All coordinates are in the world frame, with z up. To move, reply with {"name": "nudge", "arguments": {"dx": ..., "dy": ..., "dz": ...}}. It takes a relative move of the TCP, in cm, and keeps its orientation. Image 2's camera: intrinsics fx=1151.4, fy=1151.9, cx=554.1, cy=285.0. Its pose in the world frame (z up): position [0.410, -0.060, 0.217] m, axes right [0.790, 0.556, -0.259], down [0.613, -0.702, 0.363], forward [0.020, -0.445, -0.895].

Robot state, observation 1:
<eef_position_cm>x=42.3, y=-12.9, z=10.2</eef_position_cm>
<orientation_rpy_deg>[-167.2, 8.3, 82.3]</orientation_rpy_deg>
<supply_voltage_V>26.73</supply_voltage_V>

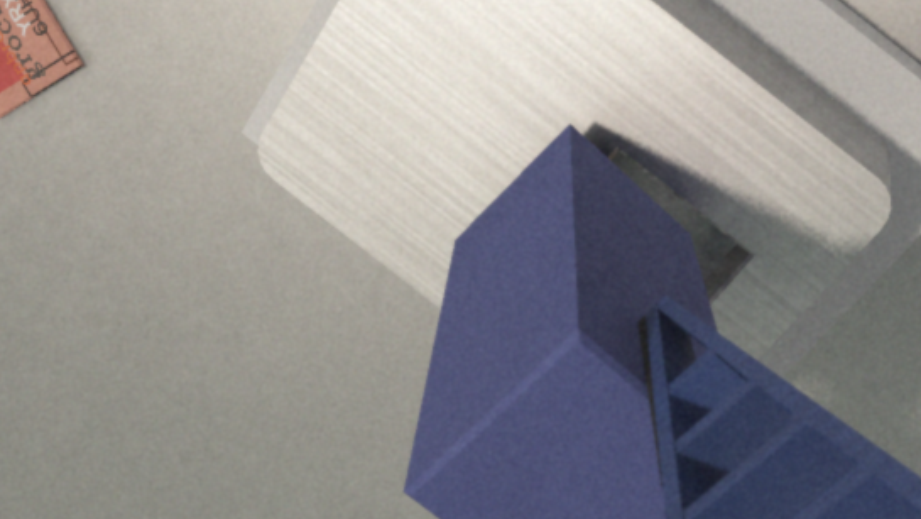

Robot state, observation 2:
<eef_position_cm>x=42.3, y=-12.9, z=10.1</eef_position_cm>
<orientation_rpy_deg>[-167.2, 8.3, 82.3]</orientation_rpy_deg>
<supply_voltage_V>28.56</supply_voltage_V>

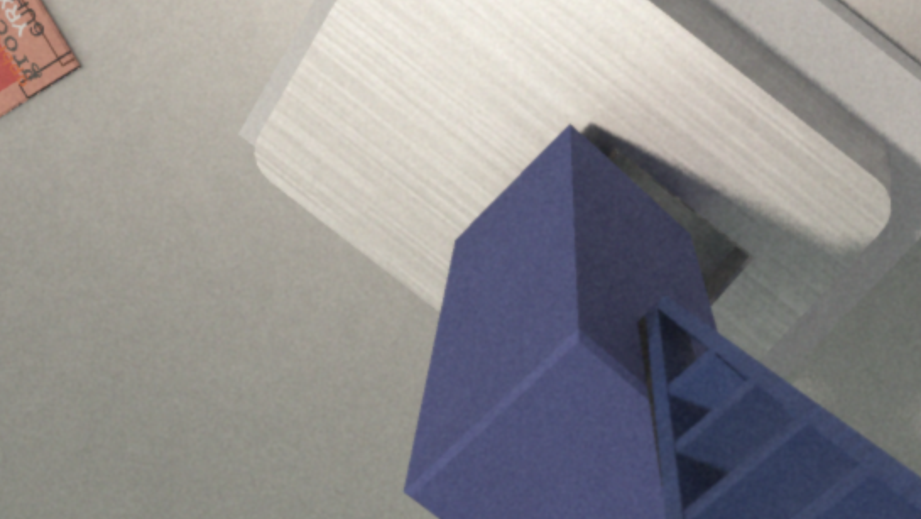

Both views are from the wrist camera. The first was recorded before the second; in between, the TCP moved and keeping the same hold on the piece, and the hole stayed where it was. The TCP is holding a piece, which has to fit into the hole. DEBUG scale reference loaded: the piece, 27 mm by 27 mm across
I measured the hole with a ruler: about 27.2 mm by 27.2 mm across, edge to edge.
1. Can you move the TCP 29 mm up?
{"name": "nudge", "arguments": {"dx": 0.0, "dy": 0.0, "dz": 2.9}}
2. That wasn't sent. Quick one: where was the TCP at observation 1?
x=42.3, y=-12.9, z=10.2
